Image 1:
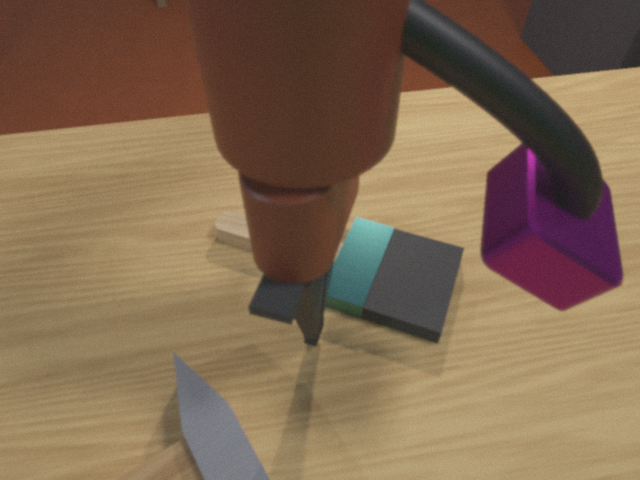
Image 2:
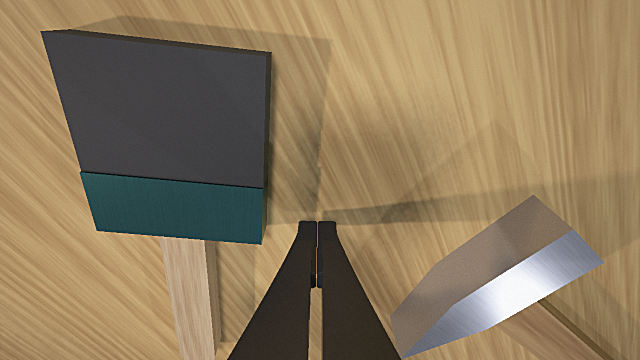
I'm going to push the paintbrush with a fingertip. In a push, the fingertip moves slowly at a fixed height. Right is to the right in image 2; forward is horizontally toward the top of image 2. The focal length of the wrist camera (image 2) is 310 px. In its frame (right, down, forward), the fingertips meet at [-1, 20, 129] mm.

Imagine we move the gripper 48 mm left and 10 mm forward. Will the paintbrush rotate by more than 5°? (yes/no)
no
